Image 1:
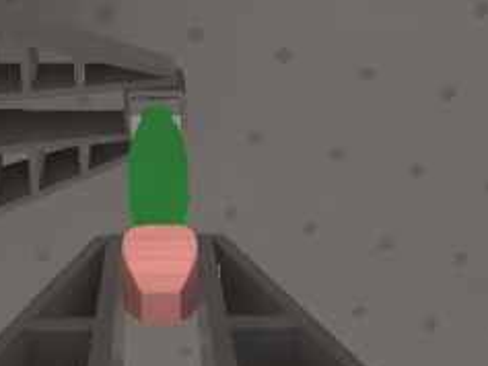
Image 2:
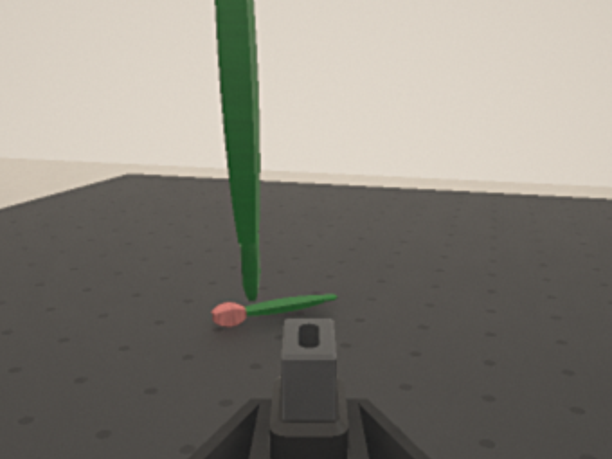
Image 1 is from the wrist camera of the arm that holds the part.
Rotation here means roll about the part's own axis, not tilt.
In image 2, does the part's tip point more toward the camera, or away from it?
Away
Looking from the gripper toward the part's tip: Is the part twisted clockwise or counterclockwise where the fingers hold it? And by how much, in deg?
0 deg
